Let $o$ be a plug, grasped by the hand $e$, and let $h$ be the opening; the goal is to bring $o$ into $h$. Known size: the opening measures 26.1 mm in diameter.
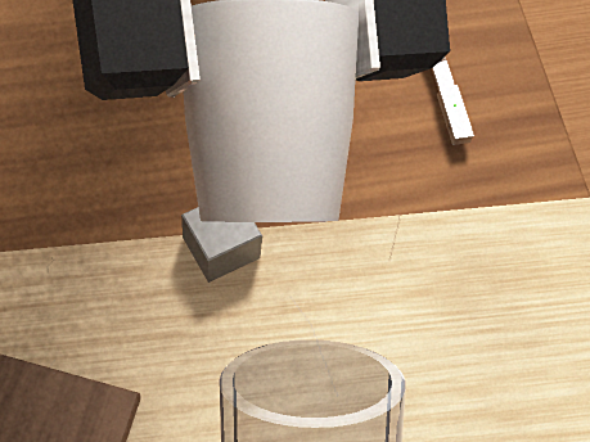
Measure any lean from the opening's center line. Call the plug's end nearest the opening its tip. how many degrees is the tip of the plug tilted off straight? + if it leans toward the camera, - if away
+17°
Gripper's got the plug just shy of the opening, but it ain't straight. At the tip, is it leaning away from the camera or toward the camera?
Toward
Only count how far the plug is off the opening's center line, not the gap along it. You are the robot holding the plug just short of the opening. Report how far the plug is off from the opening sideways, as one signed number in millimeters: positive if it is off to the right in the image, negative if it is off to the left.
-6.9 mm
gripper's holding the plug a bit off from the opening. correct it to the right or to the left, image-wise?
to the right
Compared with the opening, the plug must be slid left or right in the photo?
Right
